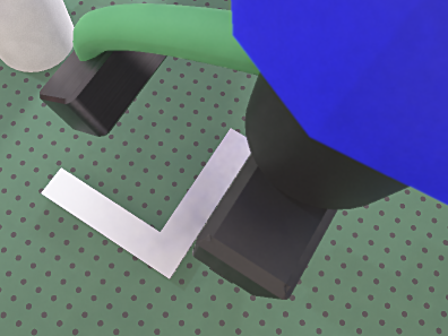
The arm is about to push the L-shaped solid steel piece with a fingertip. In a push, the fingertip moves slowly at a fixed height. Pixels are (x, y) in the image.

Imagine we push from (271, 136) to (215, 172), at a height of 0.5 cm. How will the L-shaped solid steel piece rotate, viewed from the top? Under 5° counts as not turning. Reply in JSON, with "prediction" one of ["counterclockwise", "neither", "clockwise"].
{"prediction": "neither"}
